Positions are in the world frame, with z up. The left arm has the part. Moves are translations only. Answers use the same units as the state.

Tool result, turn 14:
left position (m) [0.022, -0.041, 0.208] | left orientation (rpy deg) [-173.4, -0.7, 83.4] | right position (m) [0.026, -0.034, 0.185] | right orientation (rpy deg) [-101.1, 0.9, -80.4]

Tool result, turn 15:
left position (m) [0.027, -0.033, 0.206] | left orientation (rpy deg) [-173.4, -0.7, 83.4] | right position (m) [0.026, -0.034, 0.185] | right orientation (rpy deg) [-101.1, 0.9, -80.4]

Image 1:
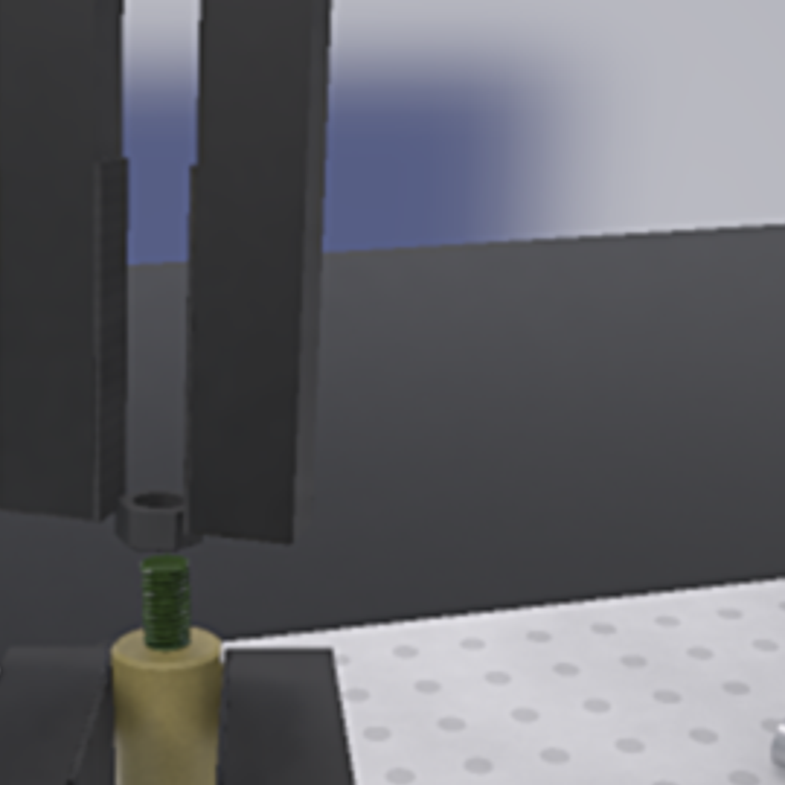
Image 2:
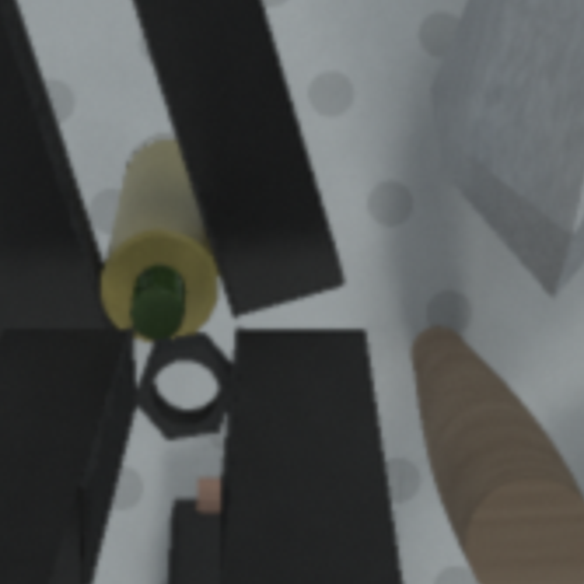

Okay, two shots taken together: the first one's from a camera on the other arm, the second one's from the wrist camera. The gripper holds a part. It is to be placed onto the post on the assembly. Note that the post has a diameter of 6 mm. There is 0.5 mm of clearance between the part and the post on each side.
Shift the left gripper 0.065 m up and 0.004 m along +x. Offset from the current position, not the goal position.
[0.004, 0.000, 0.065]
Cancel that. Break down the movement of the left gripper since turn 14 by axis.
[0.005, 0.008, -0.002]
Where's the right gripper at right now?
[0.026, -0.034, 0.185]
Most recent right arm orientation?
[-101.1, 0.9, -80.4]
